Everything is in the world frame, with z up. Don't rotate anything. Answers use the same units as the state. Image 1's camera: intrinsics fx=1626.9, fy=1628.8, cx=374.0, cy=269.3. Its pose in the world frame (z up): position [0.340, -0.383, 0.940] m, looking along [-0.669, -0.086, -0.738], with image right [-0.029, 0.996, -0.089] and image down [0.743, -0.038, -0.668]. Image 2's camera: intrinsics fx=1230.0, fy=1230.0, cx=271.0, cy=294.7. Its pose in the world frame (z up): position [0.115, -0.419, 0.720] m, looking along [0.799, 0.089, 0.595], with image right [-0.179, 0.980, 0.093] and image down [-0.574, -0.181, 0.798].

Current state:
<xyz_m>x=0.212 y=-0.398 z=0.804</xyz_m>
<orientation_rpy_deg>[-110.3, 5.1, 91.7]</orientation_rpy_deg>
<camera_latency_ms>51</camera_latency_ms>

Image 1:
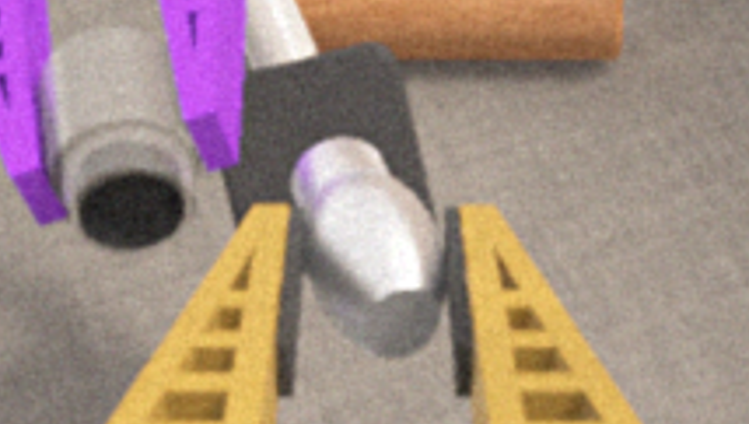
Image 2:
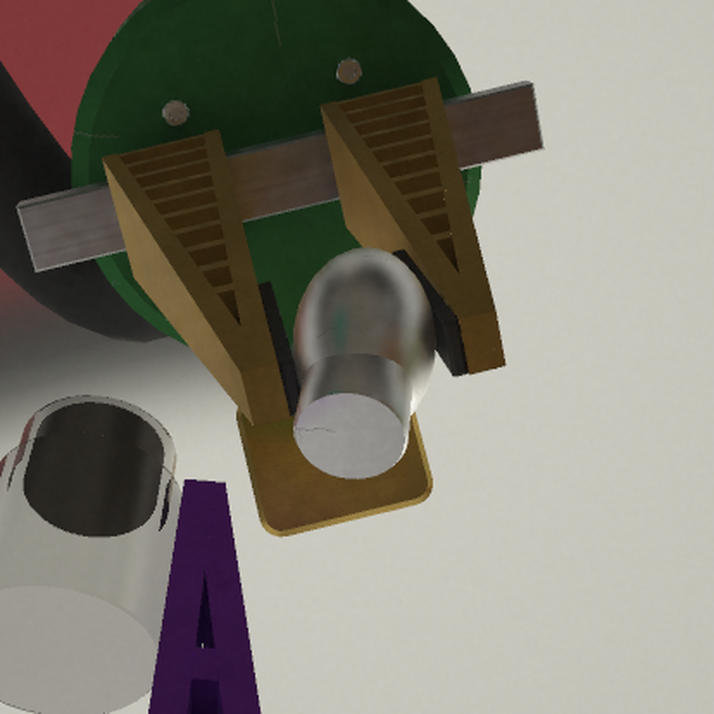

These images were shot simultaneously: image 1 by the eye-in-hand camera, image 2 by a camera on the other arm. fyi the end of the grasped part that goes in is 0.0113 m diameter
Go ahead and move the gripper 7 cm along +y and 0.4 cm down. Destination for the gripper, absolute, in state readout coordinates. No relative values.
x=0.212 y=-0.328 z=0.800
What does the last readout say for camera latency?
51 ms
